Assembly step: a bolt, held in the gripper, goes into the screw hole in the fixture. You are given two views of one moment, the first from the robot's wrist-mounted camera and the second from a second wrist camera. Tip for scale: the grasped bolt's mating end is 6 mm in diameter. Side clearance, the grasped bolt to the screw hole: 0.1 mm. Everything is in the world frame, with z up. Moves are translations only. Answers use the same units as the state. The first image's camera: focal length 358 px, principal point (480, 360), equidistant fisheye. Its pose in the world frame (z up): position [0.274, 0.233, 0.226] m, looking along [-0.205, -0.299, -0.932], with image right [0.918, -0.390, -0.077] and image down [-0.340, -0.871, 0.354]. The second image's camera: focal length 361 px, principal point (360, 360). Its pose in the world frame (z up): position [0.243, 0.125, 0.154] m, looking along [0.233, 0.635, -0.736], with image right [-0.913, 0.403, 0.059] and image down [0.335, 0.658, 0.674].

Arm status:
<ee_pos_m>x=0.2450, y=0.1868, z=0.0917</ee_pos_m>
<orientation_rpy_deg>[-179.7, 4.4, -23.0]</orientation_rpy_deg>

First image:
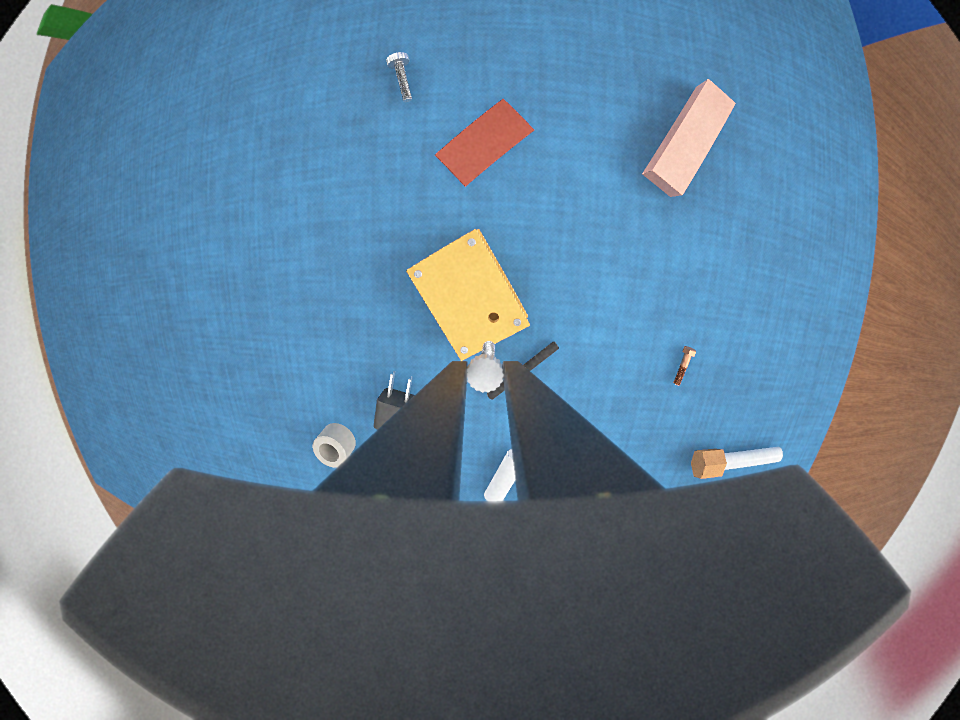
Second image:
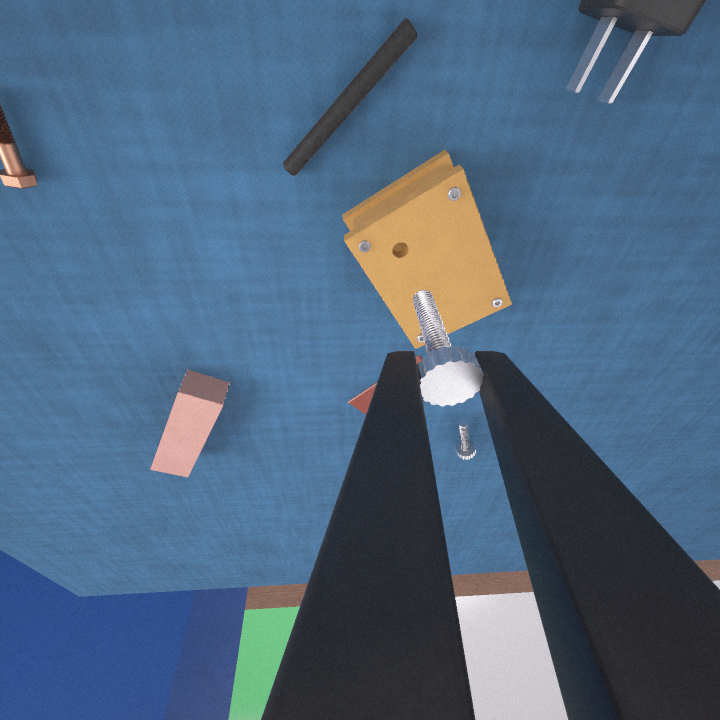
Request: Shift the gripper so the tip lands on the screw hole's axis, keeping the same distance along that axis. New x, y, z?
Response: x=0.2471, y=0.1905, z=0.0917
